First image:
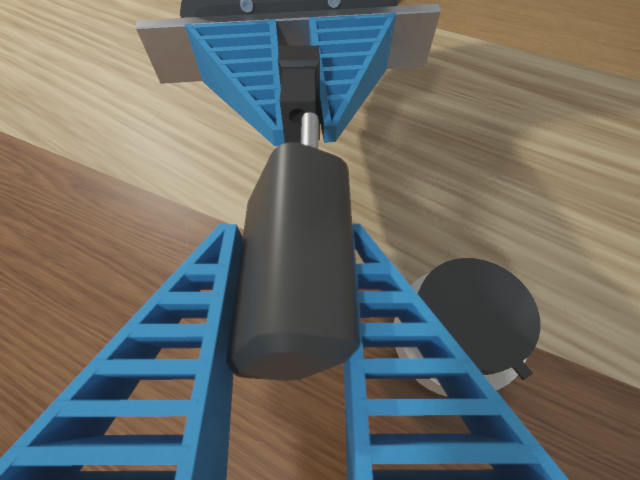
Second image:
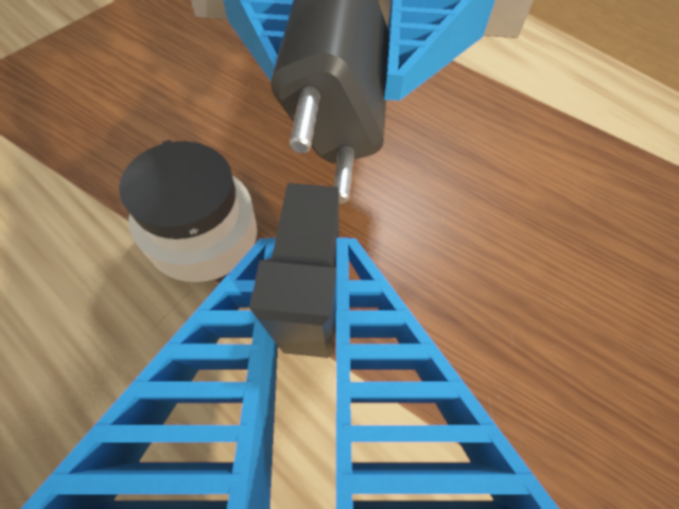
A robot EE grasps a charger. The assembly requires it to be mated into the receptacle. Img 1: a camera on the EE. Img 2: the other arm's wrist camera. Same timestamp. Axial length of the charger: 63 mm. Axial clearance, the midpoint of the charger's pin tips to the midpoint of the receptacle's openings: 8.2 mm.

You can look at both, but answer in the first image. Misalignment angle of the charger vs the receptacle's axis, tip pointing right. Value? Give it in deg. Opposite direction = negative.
0.0
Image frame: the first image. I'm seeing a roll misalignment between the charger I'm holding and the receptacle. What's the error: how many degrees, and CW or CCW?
26.0° CW
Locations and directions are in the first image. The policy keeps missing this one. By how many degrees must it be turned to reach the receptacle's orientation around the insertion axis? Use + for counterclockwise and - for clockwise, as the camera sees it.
26.0°
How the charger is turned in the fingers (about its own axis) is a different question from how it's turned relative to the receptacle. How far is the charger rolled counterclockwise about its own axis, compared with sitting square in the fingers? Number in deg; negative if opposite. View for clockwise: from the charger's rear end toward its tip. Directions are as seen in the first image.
-26.0
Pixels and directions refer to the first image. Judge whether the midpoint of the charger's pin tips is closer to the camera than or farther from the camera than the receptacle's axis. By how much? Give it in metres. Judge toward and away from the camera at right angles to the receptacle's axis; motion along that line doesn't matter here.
0.007 m closer
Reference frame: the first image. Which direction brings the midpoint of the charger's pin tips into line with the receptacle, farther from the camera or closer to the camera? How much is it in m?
0.007 m farther
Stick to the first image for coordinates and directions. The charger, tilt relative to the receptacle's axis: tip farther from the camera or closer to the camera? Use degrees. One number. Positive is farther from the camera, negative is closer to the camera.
0.0
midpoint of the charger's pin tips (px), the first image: (296,142)
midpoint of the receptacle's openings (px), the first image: (299,141)
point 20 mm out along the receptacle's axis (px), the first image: (297,189)
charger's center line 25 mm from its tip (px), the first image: (293,211)
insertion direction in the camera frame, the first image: [0.00, -0.85, 0.52]
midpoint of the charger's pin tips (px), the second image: (321,175)
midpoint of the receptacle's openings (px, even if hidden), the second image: (317,222)
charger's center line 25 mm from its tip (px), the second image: (334,97)
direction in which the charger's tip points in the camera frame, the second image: [-0.10, 0.89, -0.44]
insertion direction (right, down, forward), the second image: [-0.10, 0.89, -0.44]
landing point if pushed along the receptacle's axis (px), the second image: (317,206)
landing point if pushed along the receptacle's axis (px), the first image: (297,123)
